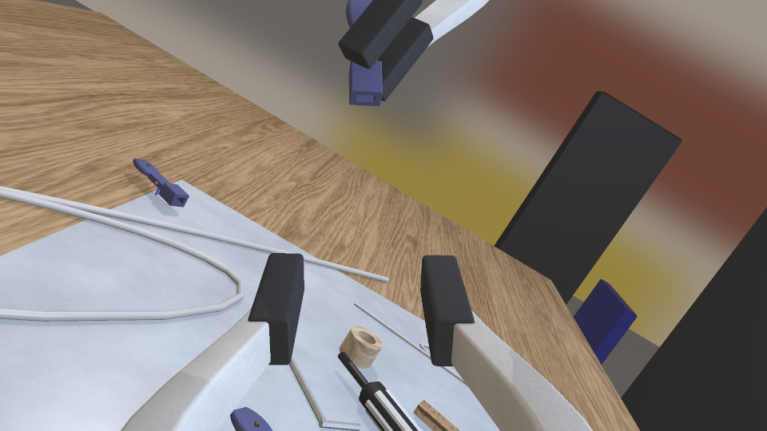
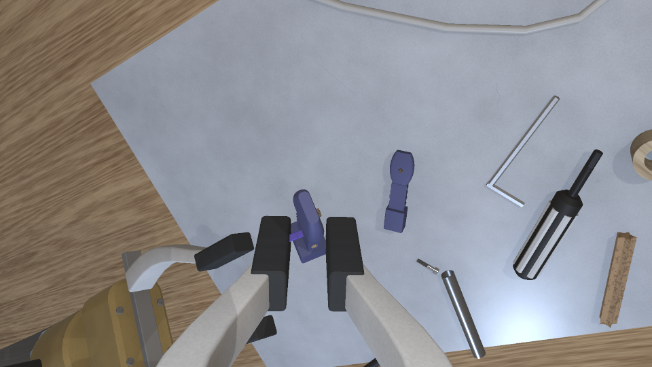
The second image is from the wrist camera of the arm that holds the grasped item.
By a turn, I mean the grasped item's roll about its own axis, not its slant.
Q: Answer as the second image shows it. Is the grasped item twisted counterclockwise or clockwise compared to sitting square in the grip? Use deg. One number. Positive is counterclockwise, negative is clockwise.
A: 23
